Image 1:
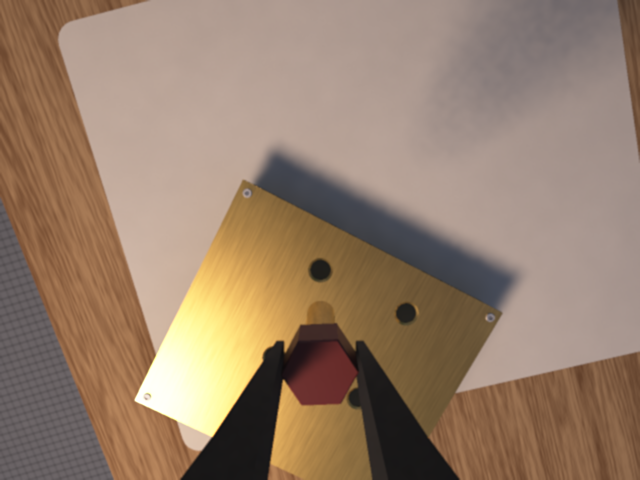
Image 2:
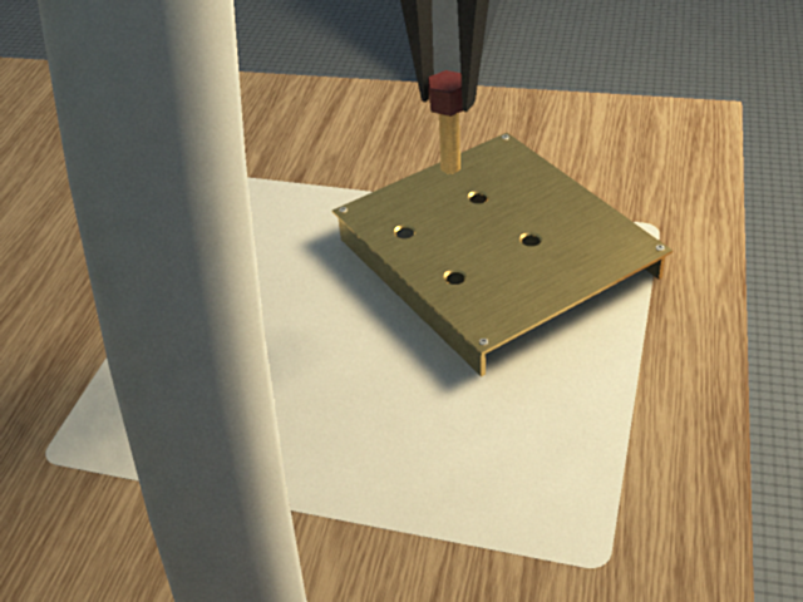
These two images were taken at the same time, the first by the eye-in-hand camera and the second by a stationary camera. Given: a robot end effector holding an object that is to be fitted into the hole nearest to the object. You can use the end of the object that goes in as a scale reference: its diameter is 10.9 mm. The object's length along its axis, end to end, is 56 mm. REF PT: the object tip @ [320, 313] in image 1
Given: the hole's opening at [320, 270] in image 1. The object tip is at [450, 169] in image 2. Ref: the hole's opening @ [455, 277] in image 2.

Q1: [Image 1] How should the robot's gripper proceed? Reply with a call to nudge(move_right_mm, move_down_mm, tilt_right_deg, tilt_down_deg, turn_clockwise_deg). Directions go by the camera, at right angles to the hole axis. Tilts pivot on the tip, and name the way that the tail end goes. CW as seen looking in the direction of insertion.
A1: nudge(0.0, 0.4, 0, 0, 0)
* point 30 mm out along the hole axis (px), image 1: [320, 283]
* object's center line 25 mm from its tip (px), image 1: [320, 335]
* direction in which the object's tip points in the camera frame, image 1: [0.01, -0.16, 0.99]
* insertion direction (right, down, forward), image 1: [0.00, -0.16, 0.99]
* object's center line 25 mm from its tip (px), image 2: [449, 130]
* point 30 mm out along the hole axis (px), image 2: [453, 238]
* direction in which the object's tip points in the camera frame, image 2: [0.06, 0.73, 0.68]
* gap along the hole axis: 79.8 mm
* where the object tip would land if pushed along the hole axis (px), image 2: [455, 277]
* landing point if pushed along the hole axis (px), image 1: [320, 269]
